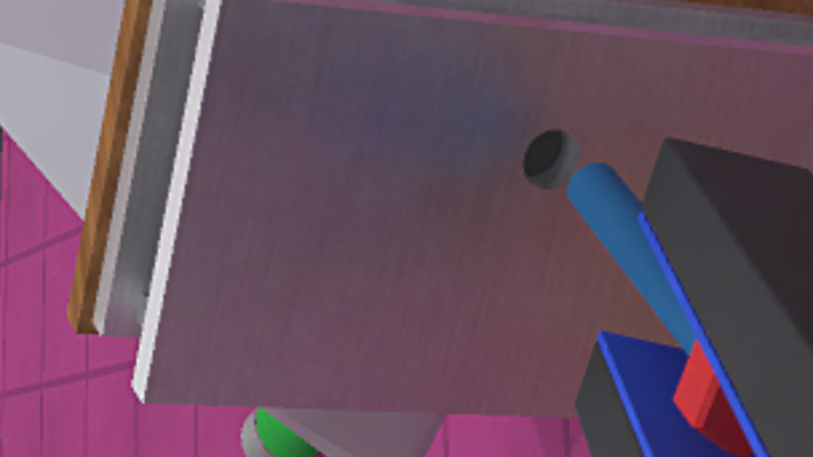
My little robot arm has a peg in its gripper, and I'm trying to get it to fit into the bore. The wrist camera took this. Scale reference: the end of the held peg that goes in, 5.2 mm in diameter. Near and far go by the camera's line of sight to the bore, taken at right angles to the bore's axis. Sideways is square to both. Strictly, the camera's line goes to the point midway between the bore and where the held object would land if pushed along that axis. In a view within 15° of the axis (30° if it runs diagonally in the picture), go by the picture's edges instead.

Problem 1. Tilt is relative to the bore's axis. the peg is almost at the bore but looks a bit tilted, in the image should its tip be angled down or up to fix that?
its tip should be angled down.
